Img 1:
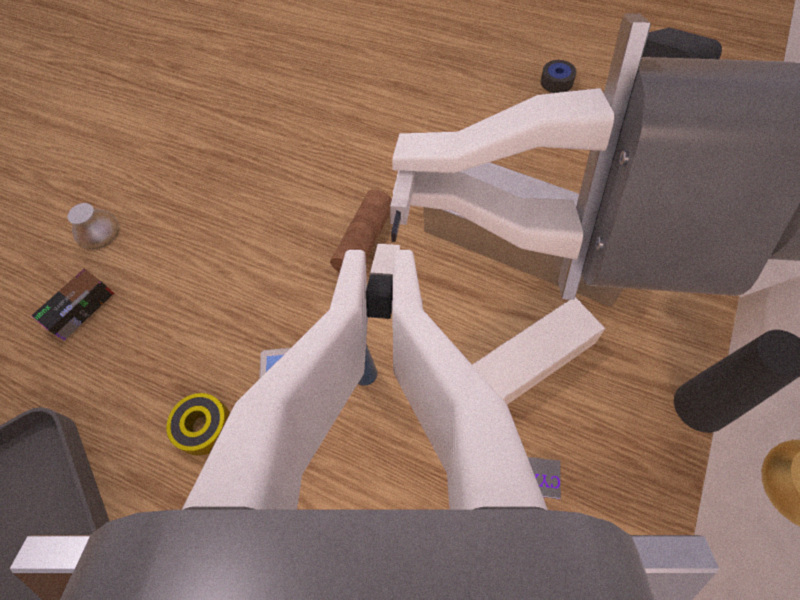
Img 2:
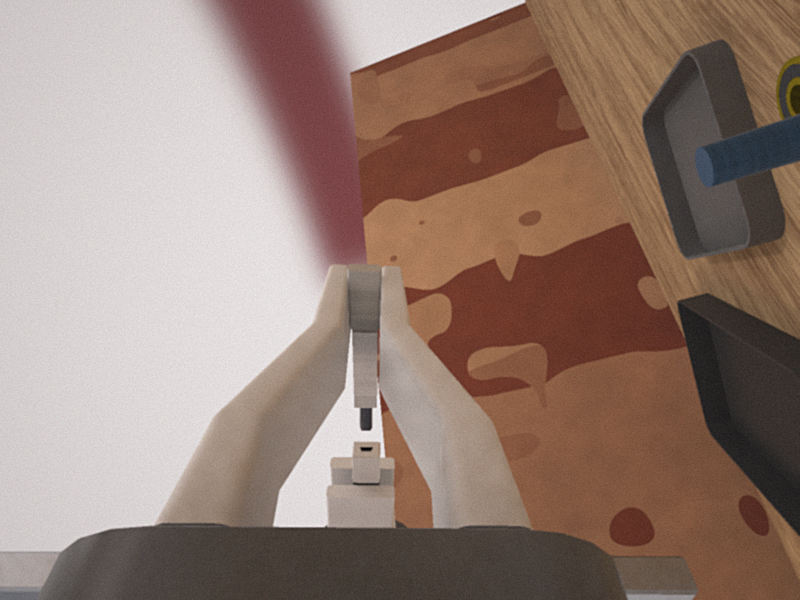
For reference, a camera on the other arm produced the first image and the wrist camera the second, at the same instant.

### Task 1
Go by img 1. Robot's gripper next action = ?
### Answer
It's lined up and straight, so guide it straight in.
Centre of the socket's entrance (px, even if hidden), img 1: (389, 256)
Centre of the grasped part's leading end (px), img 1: (393, 237)
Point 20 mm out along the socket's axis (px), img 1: (396, 222)
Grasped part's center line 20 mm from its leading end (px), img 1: (400, 206)
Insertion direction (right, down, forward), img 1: [-0.11, 0.64, -0.76]
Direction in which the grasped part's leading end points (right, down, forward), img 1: [-0.11, 0.64, -0.76]
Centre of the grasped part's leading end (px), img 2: (366, 429)
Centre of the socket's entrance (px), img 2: (366, 449)
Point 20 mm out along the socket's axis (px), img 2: (365, 410)
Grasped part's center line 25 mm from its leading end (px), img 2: (365, 376)
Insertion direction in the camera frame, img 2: [-0.03, 0.79, 0.62]
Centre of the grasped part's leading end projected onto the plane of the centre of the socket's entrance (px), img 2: (366, 449)
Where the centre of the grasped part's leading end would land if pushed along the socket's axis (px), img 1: (389, 256)
